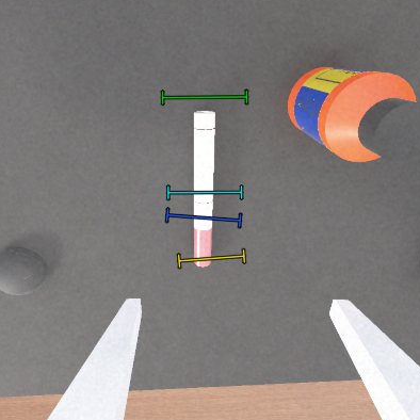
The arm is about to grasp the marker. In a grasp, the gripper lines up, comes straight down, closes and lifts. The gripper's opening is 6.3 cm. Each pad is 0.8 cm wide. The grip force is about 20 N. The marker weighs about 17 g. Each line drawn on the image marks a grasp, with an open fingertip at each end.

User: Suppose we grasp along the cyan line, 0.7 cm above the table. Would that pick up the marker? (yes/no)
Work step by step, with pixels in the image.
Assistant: Open fingertips: (168, 192) and (241, 192)
Way in: clear.
The fingers overlap it by 0.9 cm from their tips.
Width at the pads: 1.5 cm
Once gripped, the pads press on it head-on.
Weight: about 17 g
Center of mass: (203, 196), 0.3 cm horizontally from the middle of where it's gripped
The pads can hold that.
Answer: yes
